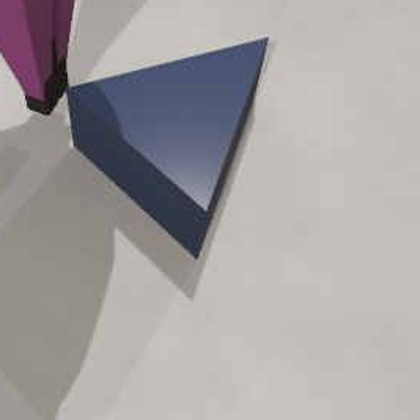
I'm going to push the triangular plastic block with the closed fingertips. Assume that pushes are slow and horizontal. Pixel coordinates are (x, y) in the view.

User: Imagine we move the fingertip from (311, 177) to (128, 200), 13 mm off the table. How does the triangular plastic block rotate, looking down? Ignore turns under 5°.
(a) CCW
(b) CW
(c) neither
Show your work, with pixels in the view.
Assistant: In the view, it goes mostly left.
The center of mass is at (178, 135). Projected to the push's height, it's at (178, 140).
The push's line passes below the center of mass.
Pushing left, below the center of mass, turns it clockwise.
Answer: b
